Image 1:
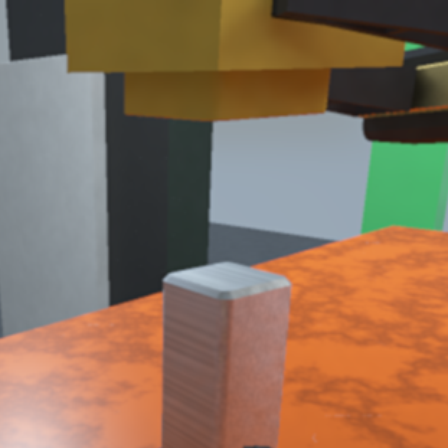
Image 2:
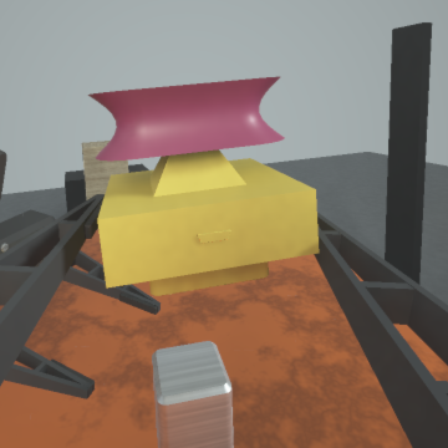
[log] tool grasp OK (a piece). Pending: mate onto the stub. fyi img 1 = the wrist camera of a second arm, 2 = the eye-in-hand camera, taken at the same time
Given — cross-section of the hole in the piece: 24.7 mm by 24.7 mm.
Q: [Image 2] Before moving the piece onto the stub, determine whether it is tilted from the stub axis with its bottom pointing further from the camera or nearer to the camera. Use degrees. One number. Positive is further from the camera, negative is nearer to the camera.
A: -1

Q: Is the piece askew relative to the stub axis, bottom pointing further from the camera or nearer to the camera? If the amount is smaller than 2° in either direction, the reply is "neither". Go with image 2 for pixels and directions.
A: neither

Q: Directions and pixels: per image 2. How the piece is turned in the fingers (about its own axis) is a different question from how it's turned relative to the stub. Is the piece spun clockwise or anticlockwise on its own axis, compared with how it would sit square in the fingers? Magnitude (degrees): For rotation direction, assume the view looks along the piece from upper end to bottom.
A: 11° anticlockwise

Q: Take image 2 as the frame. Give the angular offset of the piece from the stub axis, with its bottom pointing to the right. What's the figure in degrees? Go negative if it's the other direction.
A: 3

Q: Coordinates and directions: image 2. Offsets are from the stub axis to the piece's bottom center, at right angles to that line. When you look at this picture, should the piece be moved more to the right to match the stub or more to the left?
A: left

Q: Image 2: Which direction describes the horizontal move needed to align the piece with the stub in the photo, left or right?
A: Left

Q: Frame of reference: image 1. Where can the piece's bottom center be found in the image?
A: (221, 113)

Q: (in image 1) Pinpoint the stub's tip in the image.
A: (226, 275)

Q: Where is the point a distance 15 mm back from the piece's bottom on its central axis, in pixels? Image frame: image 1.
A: (225, 44)

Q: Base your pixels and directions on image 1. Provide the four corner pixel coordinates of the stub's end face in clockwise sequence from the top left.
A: (167, 274), (227, 261), (288, 277), (225, 292)

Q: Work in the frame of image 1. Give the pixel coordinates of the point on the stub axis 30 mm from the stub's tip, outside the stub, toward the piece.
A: (232, 151)

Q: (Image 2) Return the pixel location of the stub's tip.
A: (189, 365)

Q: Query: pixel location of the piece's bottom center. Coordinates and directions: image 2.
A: (201, 260)

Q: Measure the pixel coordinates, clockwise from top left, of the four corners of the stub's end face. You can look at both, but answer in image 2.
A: (155, 349), (211, 340), (227, 384), (162, 397)

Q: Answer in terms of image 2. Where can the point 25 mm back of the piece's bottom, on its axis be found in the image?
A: (194, 186)

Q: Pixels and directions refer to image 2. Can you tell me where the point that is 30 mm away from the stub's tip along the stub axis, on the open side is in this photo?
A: (185, 284)

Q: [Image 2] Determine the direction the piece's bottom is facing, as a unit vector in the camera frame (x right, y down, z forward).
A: [0.09, 0.99, 0.13]

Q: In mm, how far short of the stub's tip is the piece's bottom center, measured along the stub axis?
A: 38 mm

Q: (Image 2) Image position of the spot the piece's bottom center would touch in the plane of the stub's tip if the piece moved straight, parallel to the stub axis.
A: (205, 365)

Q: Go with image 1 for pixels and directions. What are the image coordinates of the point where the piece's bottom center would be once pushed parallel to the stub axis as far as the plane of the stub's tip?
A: (214, 270)

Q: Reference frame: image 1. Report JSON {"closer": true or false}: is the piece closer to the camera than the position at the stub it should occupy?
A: {"closer": false}

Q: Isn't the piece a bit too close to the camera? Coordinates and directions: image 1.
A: No

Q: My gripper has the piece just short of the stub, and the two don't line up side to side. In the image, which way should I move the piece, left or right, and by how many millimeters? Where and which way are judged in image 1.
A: Right, 3 mm

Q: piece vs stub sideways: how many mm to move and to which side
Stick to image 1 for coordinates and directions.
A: 3 mm, right
